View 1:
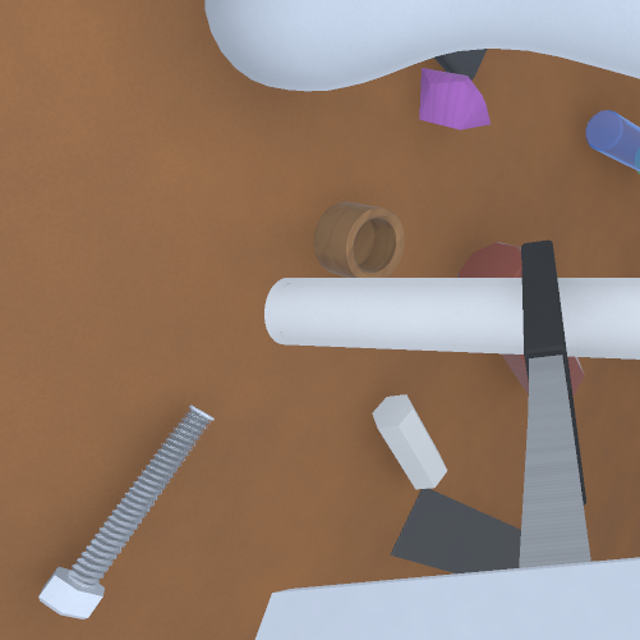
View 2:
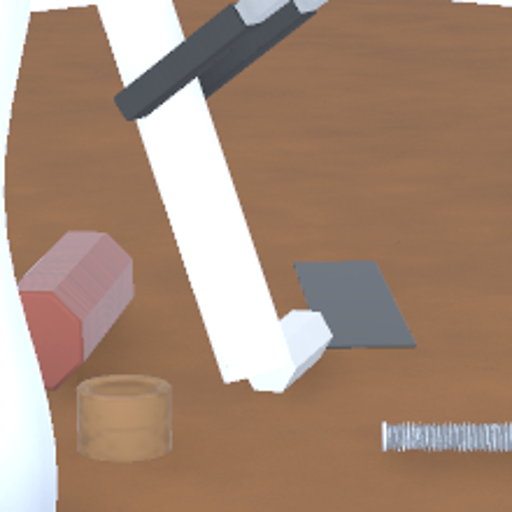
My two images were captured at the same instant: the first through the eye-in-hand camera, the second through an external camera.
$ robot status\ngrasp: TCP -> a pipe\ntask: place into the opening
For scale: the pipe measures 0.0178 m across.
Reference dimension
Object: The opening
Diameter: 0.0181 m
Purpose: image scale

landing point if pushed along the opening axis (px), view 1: (266, 303)
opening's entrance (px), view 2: (123, 386)
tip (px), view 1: (286, 310)
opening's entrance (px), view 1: (377, 245)
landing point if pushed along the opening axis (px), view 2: (258, 408)
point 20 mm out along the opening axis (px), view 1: (421, 256)
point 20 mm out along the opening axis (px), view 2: (121, 311)
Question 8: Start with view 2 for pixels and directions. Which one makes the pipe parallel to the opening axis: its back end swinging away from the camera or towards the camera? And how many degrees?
towards, 10 degrees
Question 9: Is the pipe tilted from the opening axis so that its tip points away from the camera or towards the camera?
towards
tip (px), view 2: (258, 371)
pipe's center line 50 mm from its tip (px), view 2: (194, 180)
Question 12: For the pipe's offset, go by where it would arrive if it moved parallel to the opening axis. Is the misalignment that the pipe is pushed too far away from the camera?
No
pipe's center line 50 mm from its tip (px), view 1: (458, 314)
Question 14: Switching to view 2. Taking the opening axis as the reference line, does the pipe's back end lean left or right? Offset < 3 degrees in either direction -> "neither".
left
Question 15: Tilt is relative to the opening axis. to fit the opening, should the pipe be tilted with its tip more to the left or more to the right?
left
